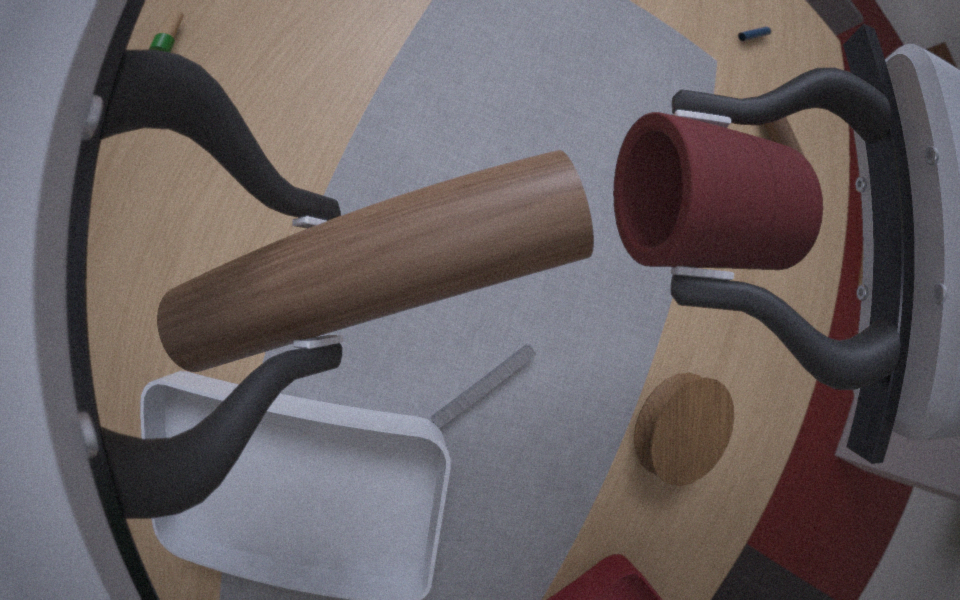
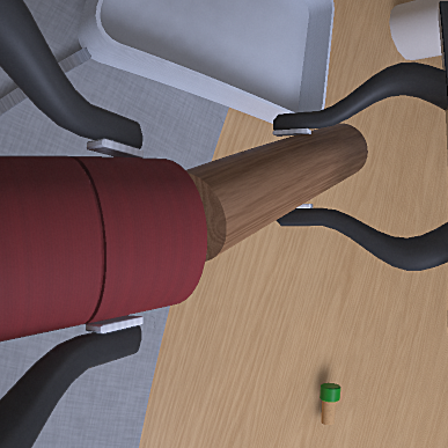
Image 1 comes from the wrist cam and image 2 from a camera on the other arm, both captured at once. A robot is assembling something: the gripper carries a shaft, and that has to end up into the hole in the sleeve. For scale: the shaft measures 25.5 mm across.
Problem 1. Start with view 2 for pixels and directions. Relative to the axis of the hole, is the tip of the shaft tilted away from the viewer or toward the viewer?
Toward
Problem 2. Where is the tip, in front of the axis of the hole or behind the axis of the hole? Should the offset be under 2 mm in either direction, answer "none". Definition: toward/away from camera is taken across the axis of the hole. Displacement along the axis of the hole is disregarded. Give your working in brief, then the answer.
View 2: tip at (188, 218), hole at (162, 232)
View 1: tip at (572, 204), hole at (645, 188)
Let g be the gap along the axis, d the offset away from view 2's camera, and s the offset downward in view 2
s ≈ -3.0 mm
In view 2 it looks 7.6 mm out along the axis: 0.83 g - 0.56 d - 0.01 s = 7.6
In view 1 it looks 16.3 mm out along the axis: 0.86 g + 0.49 d + 0.13 s = 16.3
Solving: g = 14.7 mm, d = 8.3 mm
Answer: Behind
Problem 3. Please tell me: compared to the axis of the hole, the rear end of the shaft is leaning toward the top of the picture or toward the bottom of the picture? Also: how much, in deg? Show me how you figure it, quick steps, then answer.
Tip at (188, 218)
50 mm back along its center line: (279, 176)
If it were straight, that would be at (302, 212)
The difference has a component of 37.3 px toward the top of the picture
At about 2.81 px/mm, that's 37.3 / 2.81 = 13.3 mm
Its rear end leans asin(13.3 / 50) = 15° that way, so its tip points toward the bottom of the picture
Answer: 15 deg up
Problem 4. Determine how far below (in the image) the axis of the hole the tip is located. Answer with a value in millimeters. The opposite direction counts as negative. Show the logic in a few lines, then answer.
Tip at (188, 218), hole at (162, 232)
Gap along the axis ≈ 14.7 mm
Pushed straight in, it lands at (143, 221)
Its miss has a component of 12.4 px toward the top of the picture
Scale that way ≈ 4.12 px/mm
Offset = 12.4 / 4.12 = 3.0 mm
Answer: -3.0
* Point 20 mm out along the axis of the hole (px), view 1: (561, 181)
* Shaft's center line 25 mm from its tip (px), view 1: (466, 233)
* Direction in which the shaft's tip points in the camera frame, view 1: [0.96, -0.27, -0.05]
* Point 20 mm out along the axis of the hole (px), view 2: (223, 227)
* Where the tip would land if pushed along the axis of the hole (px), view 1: (629, 207)
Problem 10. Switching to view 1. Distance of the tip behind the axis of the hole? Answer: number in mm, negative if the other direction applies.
7.3
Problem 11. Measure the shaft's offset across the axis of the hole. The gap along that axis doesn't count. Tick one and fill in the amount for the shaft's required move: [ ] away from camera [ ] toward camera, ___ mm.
Toward camera, 7.3 mm
